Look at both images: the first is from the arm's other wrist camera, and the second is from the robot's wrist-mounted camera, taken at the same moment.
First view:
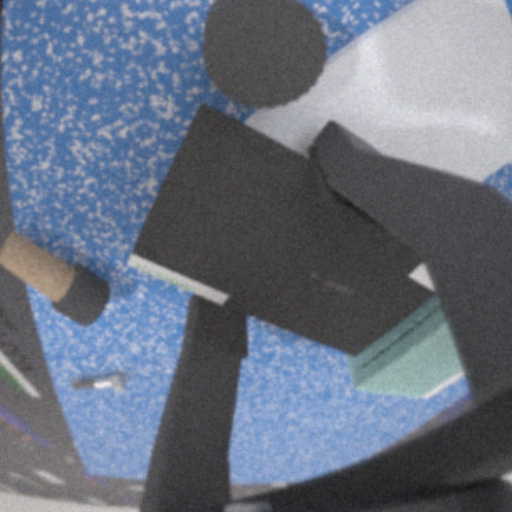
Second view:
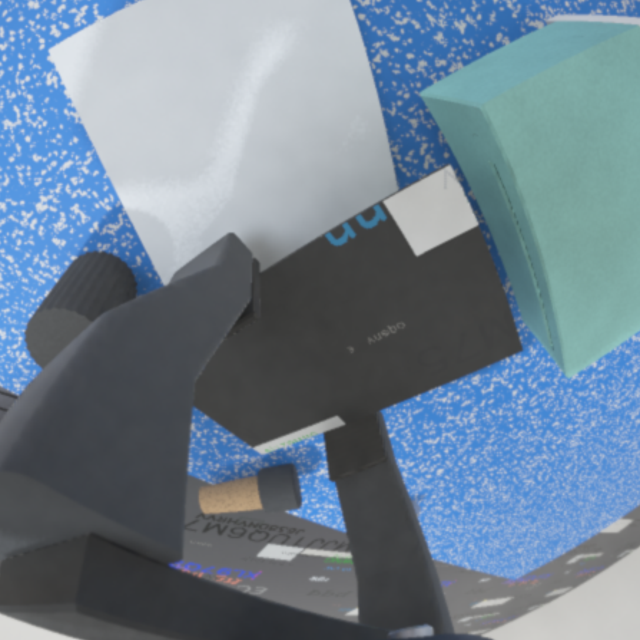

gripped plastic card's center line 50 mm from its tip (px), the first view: (281, 253)
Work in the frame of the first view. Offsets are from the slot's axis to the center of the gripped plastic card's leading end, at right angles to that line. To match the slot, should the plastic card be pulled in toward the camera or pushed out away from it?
Pushed out
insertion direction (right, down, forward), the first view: [0.89, 0.29, 0.36]
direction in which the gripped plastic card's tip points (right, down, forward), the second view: [0.77, -0.37, -0.52]
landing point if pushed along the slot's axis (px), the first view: (422, 320)
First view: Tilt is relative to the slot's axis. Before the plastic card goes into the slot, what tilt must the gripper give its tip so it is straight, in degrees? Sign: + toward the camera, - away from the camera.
-6°
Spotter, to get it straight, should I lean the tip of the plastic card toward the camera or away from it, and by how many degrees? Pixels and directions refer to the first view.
Away from the camera, 6°
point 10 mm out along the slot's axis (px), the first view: (393, 322)
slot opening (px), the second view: (531, 270)
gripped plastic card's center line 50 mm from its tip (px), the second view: (306, 364)
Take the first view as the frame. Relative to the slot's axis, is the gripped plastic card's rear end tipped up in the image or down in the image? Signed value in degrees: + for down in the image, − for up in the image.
-6
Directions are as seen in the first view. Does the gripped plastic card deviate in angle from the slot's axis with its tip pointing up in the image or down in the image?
down
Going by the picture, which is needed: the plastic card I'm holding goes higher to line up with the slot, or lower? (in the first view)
lower
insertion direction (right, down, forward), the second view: [0.77, -0.48, -0.42]
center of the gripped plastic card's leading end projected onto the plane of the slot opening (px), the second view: (527, 253)
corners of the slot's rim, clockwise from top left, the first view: (362, 364), (465, 279), (467, 282), (363, 367)
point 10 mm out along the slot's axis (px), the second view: (497, 292)
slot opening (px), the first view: (411, 328)
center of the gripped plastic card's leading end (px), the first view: (408, 316)
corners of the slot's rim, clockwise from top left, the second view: (492, 167), (495, 169), (552, 346), (550, 343)
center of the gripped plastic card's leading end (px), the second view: (497, 272)
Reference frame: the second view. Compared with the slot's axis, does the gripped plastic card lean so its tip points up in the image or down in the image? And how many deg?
down, 6 deg
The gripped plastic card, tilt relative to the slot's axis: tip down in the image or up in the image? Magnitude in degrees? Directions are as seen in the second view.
down, 6 deg
